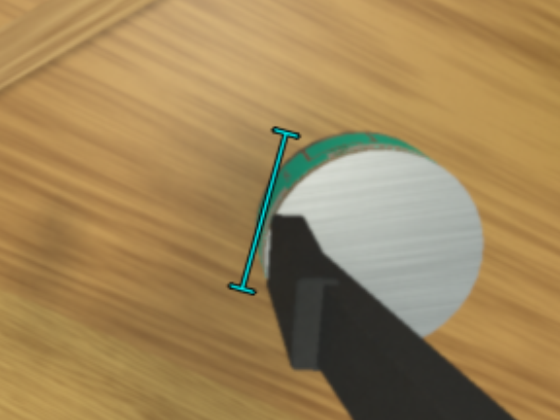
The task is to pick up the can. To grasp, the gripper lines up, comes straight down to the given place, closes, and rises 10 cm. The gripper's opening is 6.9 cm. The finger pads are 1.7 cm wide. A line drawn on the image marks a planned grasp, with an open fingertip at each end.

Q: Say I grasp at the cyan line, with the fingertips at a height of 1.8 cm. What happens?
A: It slips out as the fingers close.
